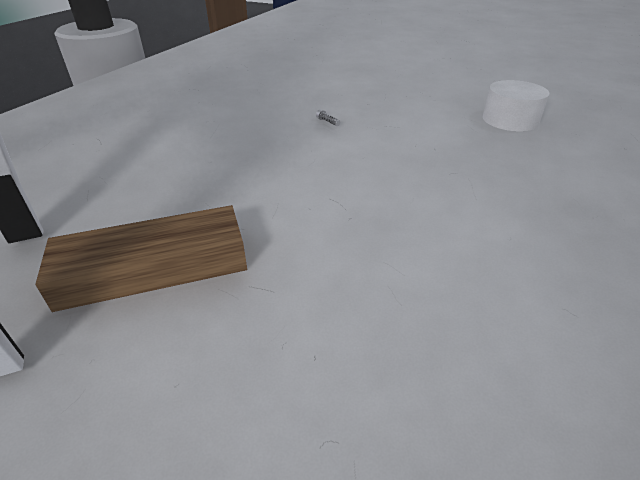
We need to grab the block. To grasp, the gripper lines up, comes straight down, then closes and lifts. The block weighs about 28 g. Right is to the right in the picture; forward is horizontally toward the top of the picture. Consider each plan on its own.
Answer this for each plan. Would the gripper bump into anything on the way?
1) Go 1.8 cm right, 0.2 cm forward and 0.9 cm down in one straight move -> Yes
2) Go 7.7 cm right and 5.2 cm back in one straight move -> Yes
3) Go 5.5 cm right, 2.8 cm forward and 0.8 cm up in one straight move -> No
